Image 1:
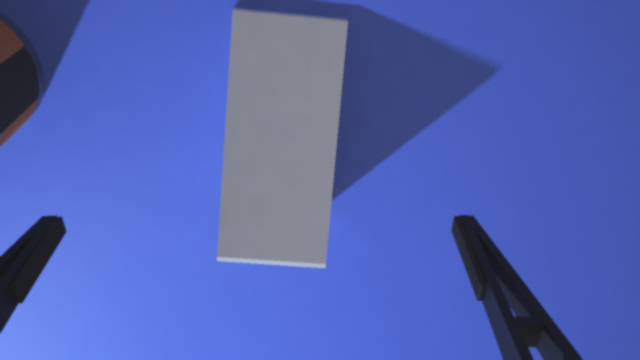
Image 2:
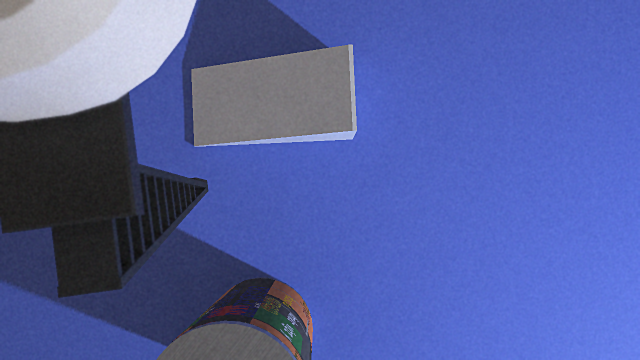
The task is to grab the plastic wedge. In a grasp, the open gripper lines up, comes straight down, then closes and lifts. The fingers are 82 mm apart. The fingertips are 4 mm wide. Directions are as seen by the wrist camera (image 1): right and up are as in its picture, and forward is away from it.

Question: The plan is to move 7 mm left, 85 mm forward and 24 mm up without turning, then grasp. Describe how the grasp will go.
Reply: It's held firmly, and lifts cleanly.

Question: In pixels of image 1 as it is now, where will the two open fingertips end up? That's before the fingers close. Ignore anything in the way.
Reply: (155, 140) and (376, 141)

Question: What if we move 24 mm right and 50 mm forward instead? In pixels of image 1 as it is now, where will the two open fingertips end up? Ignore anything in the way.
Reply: (221, 210) and (490, 210)

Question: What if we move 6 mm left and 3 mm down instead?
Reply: (35, 236) and (423, 235)
